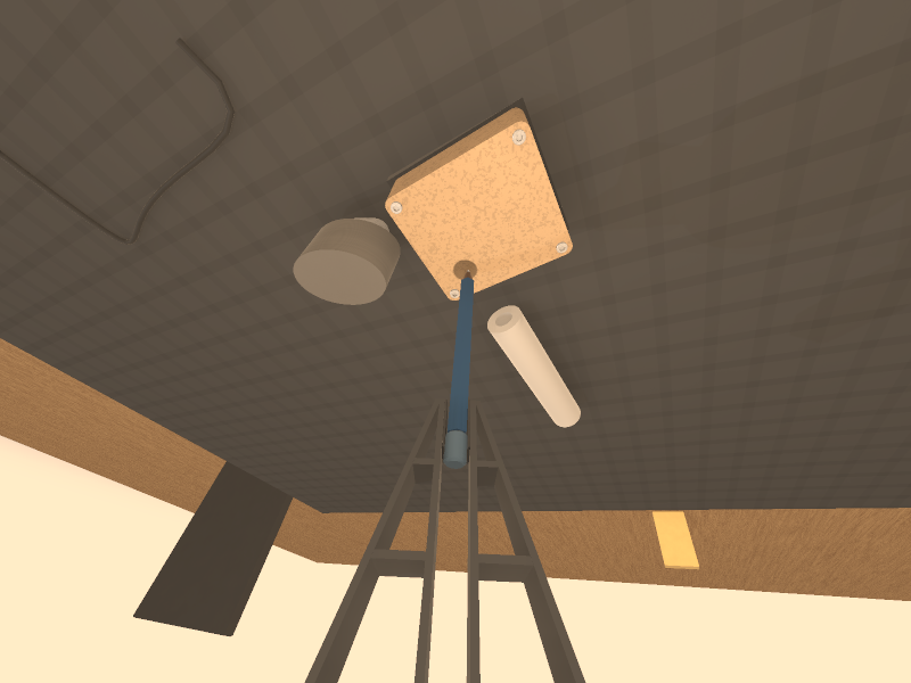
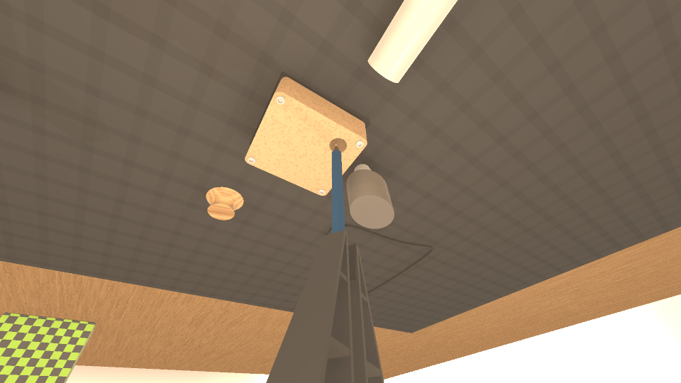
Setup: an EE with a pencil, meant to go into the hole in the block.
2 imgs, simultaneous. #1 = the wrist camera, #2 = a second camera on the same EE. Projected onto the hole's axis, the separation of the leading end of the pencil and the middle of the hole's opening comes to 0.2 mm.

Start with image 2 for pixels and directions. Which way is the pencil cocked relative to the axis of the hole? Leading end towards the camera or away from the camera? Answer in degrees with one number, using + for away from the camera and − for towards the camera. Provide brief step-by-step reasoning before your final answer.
If it were straight, the pencil would be seen about 33° from end-on
It's seen about 33° from end-on
Its back end leans 33 - 33 = 0°
Answer: 0
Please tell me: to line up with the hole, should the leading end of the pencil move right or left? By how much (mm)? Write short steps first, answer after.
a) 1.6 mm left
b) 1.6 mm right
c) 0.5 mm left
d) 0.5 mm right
Leading end at [336, 144], hole at [338, 146]
Gap along the axis ≈ 0.2 mm
Pushed straight in, it lands at [336, 144]
Its miss has a component of 2.0 px left
Scale that way ≈ 1.29 px/mm
Offset = 2.0 / 1.29 = 1.6 mm
Answer: b
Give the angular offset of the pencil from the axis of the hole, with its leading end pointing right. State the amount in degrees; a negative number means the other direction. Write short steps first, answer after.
Leading end at [336, 144]
50 mm back along its center line: [337, 188]
If it were straight, that would be at [334, 188]
The difference has a component of 2.9 px right
At about 1.58 px/mm, that's 2.9 / 1.58 = 1.8 mm
Its back end leans asin(1.8 / 50) = 2° that way, so its leading end points left
Answer: -2
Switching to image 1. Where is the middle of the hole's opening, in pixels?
[465, 270]
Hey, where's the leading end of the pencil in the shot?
[468, 270]
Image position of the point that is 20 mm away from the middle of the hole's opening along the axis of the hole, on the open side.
[464, 291]
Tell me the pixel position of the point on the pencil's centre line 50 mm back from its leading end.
[464, 331]
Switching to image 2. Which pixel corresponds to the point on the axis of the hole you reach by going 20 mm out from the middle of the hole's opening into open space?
[337, 161]
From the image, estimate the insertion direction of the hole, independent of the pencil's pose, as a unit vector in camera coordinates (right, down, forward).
[0.01, -0.68, 0.73]
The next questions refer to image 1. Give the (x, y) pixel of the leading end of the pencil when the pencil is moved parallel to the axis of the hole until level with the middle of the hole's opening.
[468, 269]
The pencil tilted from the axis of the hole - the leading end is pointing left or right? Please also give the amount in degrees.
right, 1°
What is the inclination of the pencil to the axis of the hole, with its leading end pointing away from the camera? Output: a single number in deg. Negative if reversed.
-2
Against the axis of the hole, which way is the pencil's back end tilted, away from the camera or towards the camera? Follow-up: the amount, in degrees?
away, 2°
